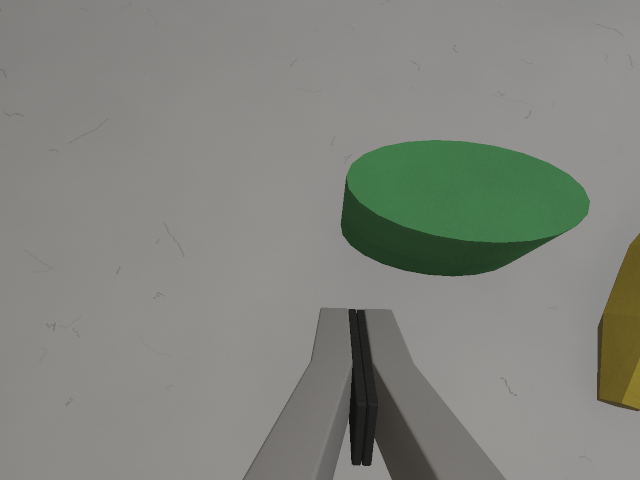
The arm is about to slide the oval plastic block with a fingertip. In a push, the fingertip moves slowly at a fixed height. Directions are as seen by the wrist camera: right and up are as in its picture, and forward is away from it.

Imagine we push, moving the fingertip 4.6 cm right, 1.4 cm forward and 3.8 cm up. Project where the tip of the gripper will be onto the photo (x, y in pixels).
[469, 224]

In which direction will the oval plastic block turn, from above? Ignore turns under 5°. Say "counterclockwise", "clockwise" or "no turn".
counterclockwise

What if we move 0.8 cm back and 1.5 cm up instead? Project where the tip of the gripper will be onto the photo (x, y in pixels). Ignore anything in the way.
[357, 296]

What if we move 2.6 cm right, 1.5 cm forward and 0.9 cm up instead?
[417, 301]
